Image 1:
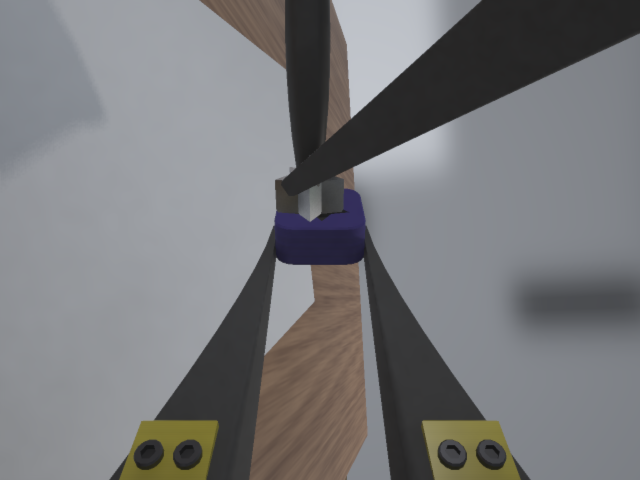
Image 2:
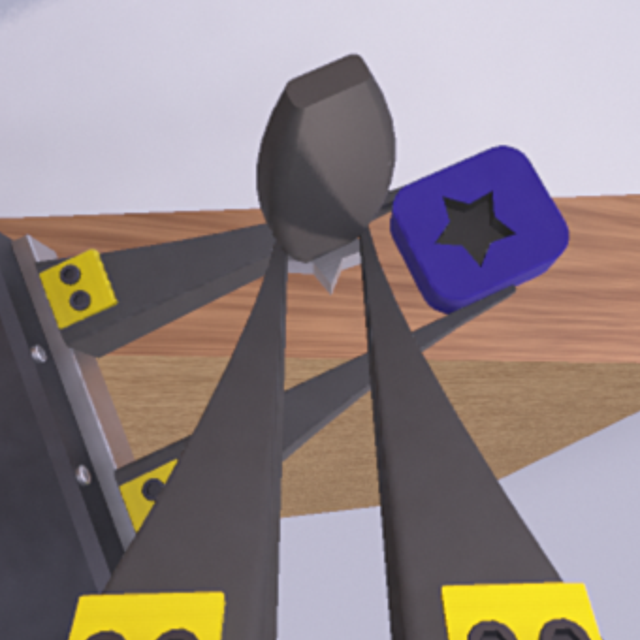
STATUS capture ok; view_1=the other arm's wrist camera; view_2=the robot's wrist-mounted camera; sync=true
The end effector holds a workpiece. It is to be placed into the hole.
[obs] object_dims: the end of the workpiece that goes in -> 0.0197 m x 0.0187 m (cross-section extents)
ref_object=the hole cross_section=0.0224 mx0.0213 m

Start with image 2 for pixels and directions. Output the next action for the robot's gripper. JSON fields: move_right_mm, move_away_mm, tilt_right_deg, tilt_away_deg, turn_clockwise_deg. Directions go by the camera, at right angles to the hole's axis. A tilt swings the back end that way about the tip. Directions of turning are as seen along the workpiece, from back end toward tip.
{"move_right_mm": 34.2, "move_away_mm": 24.2, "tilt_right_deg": -1, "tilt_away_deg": -1, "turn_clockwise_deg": 1}
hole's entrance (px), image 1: [321, 208]
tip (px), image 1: [309, 208]
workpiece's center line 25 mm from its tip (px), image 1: [308, 124]
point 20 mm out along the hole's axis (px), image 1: [321, 161]
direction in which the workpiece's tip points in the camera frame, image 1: [0.00, 0.89, 0.46]
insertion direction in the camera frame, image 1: [0.00, 0.88, 0.48]
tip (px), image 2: [324, 255]
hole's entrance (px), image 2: [473, 226]
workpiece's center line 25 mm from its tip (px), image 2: [325, 218]
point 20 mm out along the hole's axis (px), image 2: [487, 198]
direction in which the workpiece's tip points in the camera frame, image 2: [-0.01, 0.29, 0.96]
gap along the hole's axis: 19 mm
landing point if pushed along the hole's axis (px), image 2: [325, 277]
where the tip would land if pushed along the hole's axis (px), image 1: [310, 261]
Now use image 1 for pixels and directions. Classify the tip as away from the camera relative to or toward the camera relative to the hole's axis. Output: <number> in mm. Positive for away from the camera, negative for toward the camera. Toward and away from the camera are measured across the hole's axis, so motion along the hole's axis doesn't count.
-42
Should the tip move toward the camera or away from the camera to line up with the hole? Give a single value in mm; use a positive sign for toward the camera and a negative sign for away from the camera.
-42
